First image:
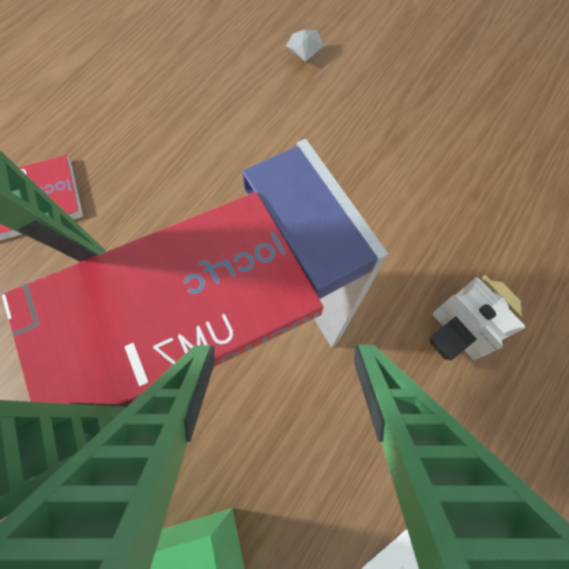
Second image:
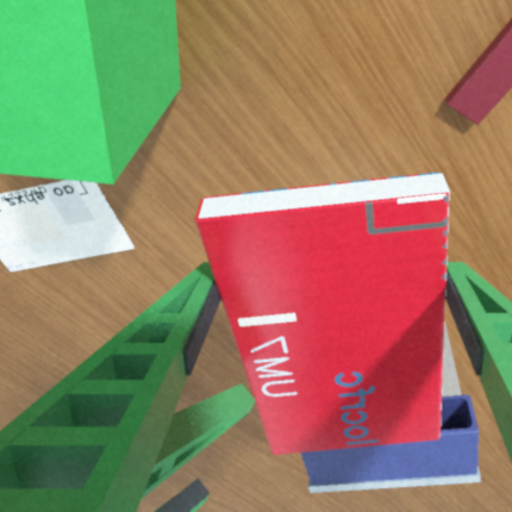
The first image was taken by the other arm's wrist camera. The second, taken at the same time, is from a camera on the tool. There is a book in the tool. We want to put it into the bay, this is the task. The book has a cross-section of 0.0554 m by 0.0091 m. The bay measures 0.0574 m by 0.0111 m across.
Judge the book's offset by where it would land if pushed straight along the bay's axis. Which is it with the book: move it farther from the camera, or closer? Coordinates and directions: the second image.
Move it farther from the camera, 4.3 mm.
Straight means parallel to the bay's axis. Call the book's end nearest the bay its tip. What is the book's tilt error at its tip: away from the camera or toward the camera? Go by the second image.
The tip is off by 2° away from the camera.
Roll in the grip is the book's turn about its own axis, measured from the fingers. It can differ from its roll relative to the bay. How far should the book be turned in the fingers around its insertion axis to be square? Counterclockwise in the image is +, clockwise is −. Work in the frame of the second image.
-2°
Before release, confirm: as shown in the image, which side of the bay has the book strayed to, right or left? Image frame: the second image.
Left
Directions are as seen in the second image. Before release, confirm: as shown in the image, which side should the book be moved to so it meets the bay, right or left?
Right
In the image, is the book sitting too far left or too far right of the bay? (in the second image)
Left
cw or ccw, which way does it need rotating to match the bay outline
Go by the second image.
cw
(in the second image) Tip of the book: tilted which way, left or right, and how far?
2° to the left
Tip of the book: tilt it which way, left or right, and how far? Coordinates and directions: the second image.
2° to the right
